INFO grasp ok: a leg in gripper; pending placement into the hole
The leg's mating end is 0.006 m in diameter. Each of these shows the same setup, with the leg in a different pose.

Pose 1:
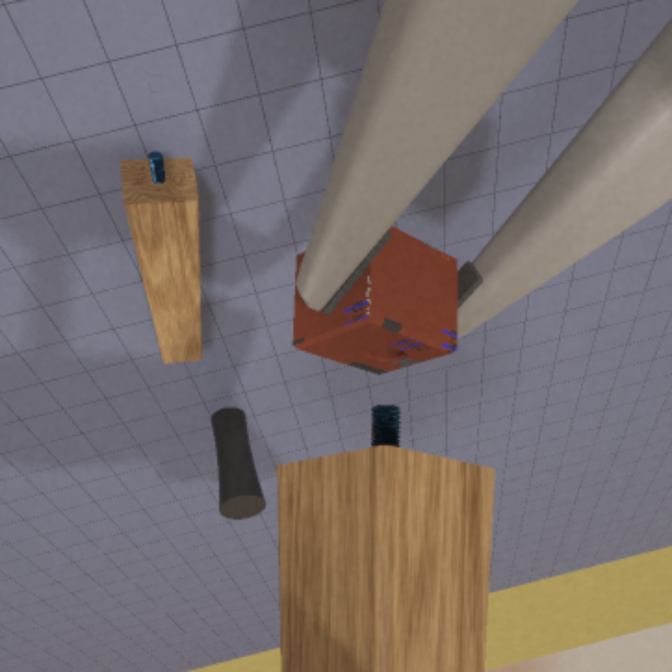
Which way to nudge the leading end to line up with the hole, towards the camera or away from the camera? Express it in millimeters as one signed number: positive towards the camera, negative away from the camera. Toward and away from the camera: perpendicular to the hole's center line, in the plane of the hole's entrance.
0
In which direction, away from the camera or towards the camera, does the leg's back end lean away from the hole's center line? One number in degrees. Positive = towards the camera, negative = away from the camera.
0
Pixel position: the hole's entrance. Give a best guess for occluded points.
x=387, y=355

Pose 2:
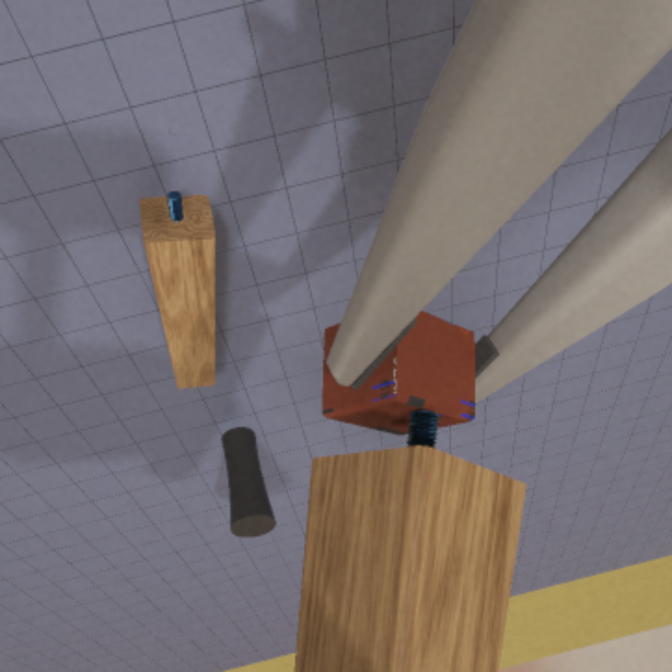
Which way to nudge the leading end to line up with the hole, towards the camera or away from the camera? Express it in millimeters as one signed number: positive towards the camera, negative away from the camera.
-10
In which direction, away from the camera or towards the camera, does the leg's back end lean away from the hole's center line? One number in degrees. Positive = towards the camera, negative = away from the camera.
2
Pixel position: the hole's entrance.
x=409, y=422

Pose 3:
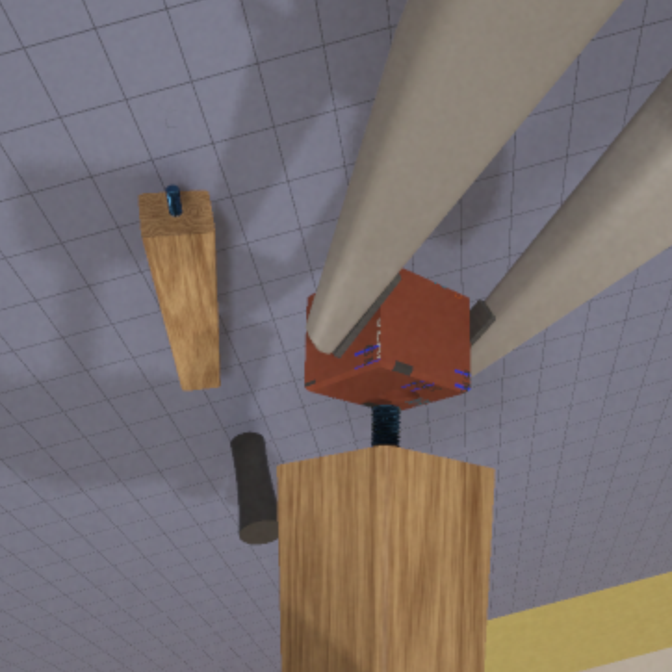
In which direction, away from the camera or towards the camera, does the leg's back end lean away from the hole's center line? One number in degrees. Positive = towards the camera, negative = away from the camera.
-1
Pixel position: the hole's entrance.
x=399, y=396

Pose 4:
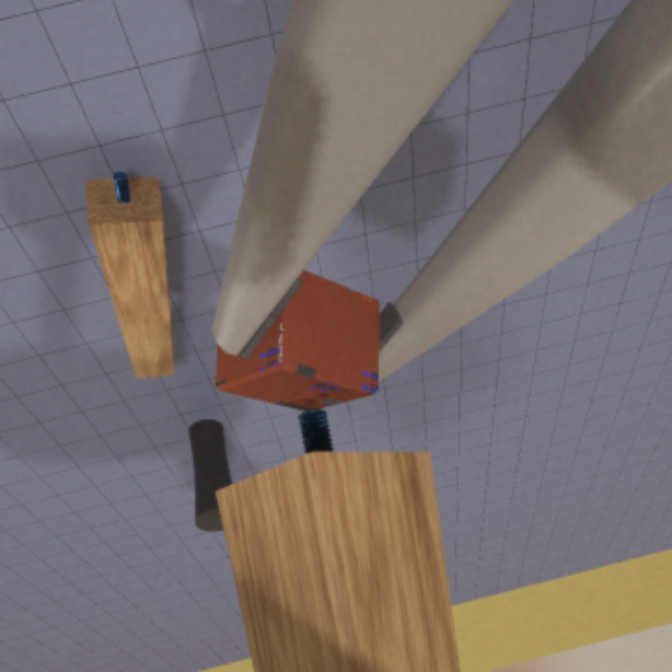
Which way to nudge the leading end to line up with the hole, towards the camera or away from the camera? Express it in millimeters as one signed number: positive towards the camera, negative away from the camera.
-3
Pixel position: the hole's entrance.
x=309, y=396

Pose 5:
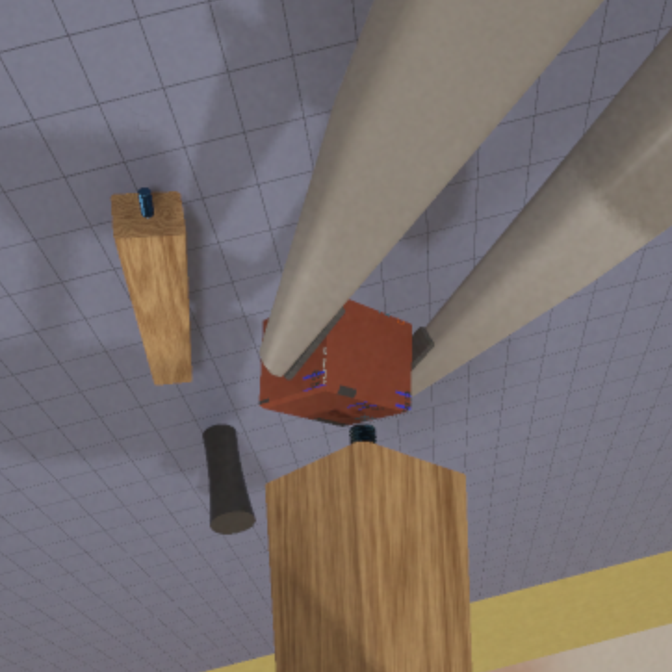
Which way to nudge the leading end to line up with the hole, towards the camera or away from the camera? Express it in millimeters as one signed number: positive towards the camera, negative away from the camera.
1
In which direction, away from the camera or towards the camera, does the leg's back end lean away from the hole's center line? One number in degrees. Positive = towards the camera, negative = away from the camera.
11
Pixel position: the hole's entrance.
x=346, y=413

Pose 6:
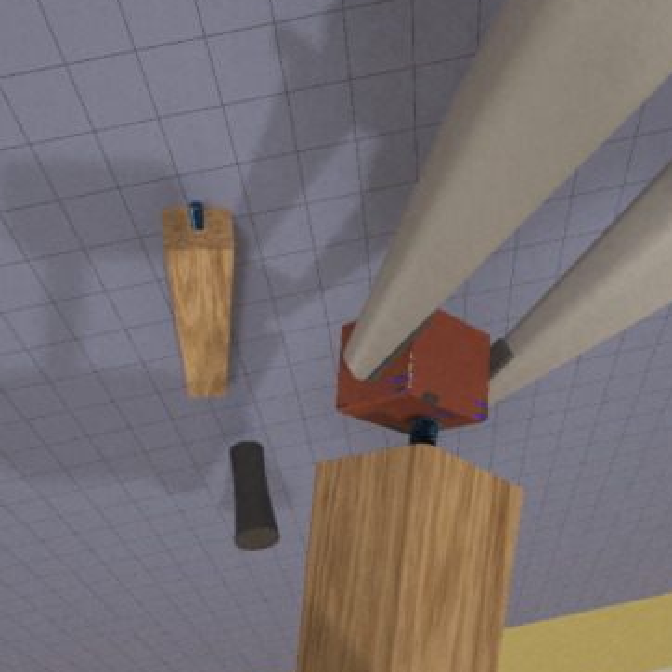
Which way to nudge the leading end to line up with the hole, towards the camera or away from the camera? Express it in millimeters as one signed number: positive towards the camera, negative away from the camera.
-5
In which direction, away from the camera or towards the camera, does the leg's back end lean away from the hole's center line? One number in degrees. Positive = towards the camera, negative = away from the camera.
4
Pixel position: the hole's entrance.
x=422, y=421
